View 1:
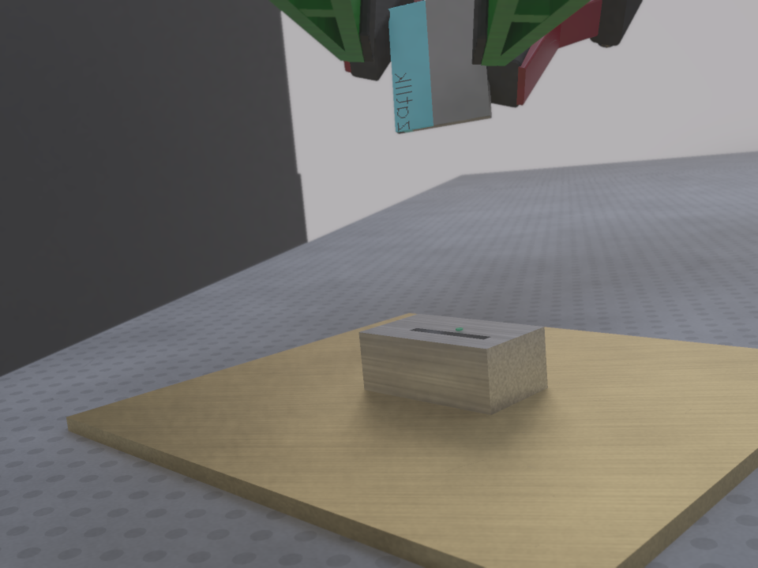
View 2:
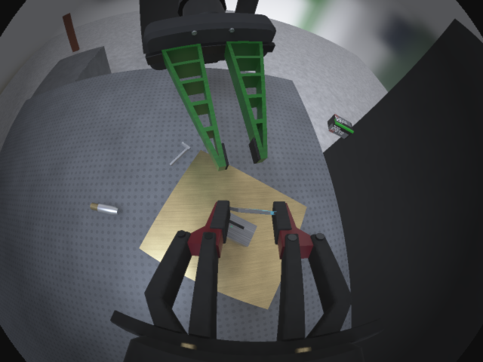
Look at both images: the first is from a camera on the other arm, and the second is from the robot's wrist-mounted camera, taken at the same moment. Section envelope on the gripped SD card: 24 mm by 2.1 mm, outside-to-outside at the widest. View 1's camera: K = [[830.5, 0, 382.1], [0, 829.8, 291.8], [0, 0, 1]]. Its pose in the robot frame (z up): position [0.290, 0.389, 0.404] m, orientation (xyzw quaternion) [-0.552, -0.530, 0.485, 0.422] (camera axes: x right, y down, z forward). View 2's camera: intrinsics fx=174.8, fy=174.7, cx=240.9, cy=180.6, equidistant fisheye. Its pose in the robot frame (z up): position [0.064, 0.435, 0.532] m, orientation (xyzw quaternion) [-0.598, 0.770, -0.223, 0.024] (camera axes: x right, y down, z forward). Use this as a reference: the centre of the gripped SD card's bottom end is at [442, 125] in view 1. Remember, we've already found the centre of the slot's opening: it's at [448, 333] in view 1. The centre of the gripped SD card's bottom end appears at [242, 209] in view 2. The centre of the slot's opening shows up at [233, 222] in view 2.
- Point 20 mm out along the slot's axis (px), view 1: [442, 256]
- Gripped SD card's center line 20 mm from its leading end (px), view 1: [437, 46]
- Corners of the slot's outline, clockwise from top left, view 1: [409, 330], [416, 328], [491, 336], [484, 339]
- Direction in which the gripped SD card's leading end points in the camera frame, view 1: [0.06, 0.99, -0.10]
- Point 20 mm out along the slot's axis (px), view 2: [237, 219]
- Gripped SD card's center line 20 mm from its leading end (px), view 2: [251, 210]
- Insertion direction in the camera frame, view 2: [-0.23, 0.37, 0.90]
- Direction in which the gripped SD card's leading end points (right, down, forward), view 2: [-0.28, 0.10, 0.95]
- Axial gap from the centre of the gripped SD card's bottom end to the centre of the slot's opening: 52.5 mm
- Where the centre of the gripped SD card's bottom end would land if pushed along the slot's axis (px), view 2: [230, 220]
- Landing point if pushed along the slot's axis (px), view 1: [458, 335]
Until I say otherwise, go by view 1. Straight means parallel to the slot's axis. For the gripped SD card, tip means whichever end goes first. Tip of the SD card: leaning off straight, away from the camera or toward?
Toward
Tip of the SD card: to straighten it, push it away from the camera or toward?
Away
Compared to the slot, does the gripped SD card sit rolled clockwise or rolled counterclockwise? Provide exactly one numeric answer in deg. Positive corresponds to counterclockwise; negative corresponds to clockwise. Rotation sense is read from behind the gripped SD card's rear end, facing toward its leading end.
23.3
